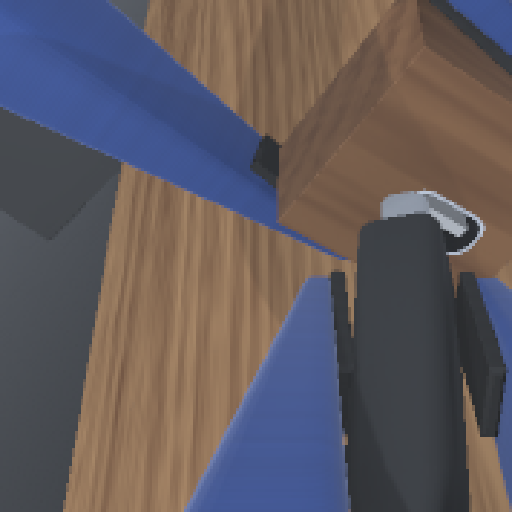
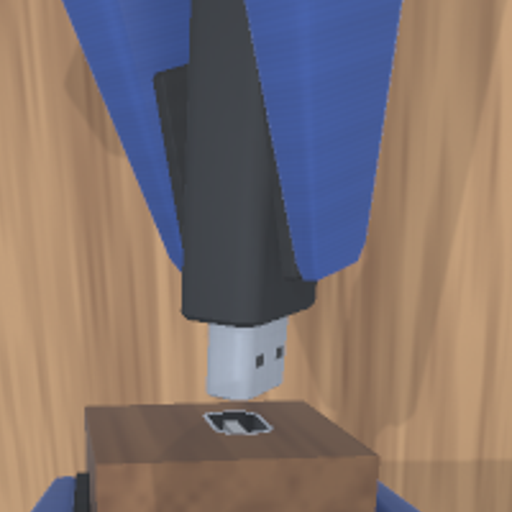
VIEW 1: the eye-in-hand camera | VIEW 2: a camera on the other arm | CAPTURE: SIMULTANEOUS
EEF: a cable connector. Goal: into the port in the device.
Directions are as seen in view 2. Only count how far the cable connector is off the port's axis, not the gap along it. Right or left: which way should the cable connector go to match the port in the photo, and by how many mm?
Left, 1 mm
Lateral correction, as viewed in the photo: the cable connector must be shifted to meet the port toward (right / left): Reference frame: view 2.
Left
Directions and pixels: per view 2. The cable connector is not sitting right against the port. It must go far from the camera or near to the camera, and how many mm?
Far from the camera, by 6 mm.
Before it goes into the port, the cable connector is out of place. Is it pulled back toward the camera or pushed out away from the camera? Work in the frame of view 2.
Pulled back
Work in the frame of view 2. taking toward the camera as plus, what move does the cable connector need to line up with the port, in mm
-6 mm
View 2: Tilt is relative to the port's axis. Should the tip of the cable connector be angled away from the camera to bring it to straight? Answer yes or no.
no
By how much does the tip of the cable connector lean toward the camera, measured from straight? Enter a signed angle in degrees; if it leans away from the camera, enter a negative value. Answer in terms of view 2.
-5°
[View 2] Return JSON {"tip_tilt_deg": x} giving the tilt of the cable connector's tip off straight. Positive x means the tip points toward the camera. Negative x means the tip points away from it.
{"tip_tilt_deg": -5}
